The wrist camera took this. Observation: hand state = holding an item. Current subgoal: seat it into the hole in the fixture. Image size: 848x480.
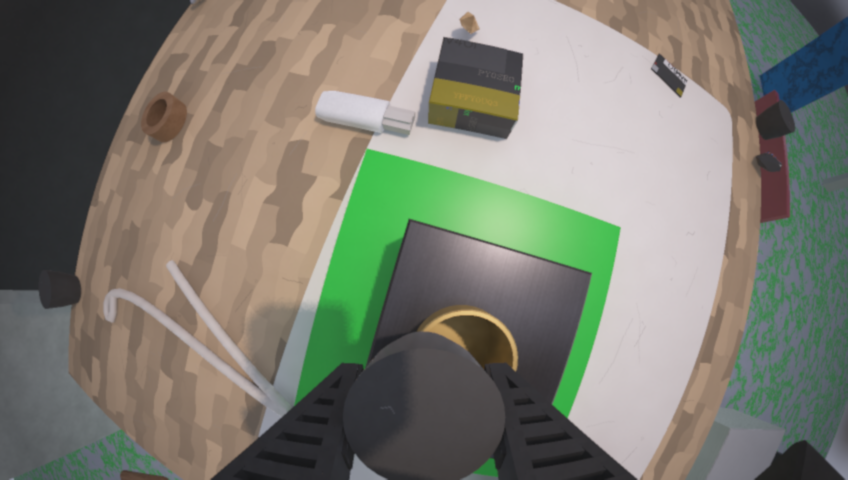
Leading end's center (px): [423, 371]
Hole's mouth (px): [465, 363]
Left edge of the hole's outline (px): [416, 373]
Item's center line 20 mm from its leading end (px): [423, 396]
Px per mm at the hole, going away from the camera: 3.2
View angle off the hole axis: 18 degrees
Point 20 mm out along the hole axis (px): [475, 385]
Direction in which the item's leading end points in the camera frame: [0.00, 0.10, 1.00]
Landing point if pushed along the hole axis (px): [423, 369]
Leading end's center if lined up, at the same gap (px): [465, 364]

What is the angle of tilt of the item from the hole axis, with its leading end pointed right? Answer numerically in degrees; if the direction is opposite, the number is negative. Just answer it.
0

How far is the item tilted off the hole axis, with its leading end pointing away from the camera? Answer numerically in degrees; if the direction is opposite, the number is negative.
0
